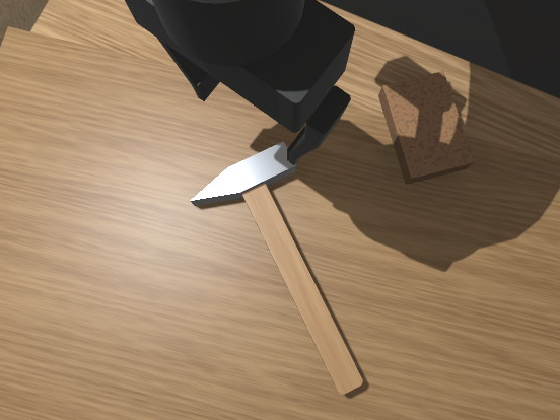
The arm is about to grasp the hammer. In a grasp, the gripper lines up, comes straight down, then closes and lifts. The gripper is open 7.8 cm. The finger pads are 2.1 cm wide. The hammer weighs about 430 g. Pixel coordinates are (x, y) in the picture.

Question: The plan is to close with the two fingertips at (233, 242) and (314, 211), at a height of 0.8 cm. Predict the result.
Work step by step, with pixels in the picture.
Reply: Way in: clear.
The fingers overlap it by 1.1 cm from their tips.
Width at the pads: 2.4 cm
Once gripped, the pads press on it head-on.
Weight: about 430 g
Center of mass: (256, 187), 3.9 cm horizontally from the middle of where it's gripped
The pads can hold that.
Answer: It's held firmly, and lifts cleanly.
